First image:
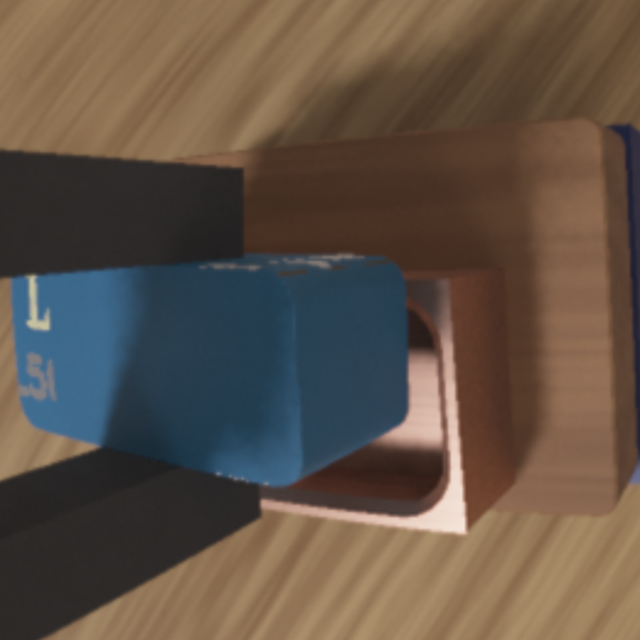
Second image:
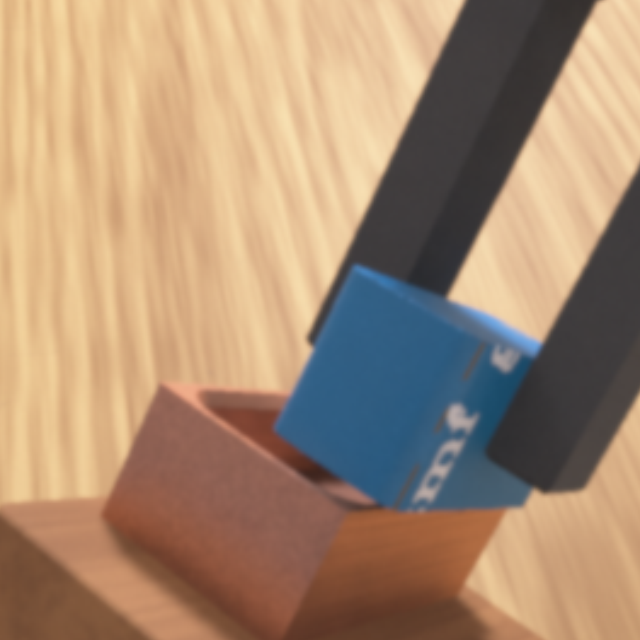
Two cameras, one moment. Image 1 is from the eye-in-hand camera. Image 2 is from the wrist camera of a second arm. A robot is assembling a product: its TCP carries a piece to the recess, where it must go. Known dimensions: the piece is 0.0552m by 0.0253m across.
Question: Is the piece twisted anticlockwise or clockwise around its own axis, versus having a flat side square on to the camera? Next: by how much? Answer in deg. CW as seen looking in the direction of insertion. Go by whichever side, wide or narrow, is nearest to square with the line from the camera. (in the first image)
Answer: clockwise, 13°
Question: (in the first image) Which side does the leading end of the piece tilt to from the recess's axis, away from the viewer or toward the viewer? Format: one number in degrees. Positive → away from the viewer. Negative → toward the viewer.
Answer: -2
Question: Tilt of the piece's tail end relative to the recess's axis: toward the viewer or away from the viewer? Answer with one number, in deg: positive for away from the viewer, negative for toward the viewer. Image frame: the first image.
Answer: 2
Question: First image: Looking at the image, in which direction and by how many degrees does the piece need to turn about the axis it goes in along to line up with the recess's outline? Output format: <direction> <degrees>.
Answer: counterclockwise 2
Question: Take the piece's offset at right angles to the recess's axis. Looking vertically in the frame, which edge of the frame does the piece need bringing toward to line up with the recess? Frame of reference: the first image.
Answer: The bottom edge
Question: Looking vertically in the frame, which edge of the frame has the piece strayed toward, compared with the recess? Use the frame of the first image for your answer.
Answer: The top edge
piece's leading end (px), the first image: (253, 334)
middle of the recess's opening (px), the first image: (262, 399)
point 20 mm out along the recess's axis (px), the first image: (180, 426)
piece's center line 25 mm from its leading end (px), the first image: (139, 359)
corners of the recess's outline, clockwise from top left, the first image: (126, 302), (427, 304), (441, 509), (143, 468)
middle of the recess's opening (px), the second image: (360, 444)
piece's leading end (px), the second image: (410, 471)
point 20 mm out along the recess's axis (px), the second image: (414, 340)
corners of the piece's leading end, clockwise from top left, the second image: (262, 425), (424, 440), (530, 508), (390, 513)
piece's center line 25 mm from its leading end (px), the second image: (481, 337)
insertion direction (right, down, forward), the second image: [-0.45, 0.84, 0.30]
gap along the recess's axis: 0.9 mm
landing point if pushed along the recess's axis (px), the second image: (407, 475)
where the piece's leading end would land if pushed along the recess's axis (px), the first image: (257, 334)
